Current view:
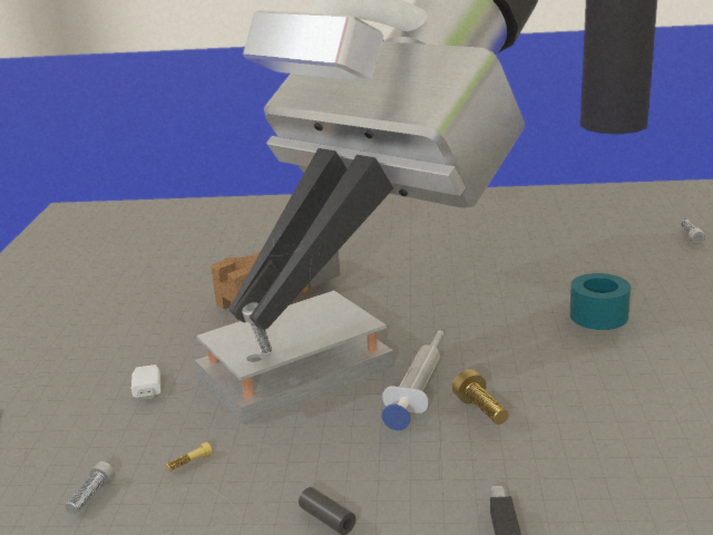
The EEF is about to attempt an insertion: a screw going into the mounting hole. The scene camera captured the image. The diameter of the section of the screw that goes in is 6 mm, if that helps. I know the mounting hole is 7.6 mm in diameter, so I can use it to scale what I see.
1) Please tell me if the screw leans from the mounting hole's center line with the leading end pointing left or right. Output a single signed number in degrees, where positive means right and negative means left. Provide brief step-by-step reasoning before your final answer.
Leading end at (266, 350)
20 mm back along its center line: (254, 318)
If it were straight, that would be at (262, 314)
The difference has a component of 8.1 px left
At about 2.13 px/mm, that's 8.1 / 2.13 = 3.8 mm
Its upper end leans asin(3.8 / 20) = 11° that way, so its leading end points right
So: 11

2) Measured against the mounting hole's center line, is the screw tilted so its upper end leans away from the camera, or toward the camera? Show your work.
Leading end at (266, 350)
20 mm back along its center line: (254, 318)
If it were straight, that would be at (262, 314)
The difference has a component of 2.1 px toward the camera
At about 0.96 px/mm, that's 2.1 / 0.96 = 2.2 mm
Its upper end leans asin(2.2 / 20) = 6° that way, so its leading end points away from the camera
So: Toward

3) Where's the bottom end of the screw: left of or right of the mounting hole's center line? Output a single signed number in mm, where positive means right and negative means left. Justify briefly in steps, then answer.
Leading end at (266, 350), mounting hole at (254, 358)
Gap along the axis ≈ 0.7 mm
Pushed straight in, it lands at (266, 352)
Its miss has a component of 12.9 px right
Scale that way ≈ 2.1 px/mm
Offset = 12.9 / 2.1 = 6.1 mm
So: 6.1
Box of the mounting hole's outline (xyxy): [246, 354, 262, 362]
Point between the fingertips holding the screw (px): (246, 320)
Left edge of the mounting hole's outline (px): (246, 359)
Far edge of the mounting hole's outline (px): (254, 354)
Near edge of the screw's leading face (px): (267, 354)
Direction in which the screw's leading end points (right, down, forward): [0.23, 0.82, 0.53]
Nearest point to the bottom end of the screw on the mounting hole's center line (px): (254, 356)
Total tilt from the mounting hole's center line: 13 degrees
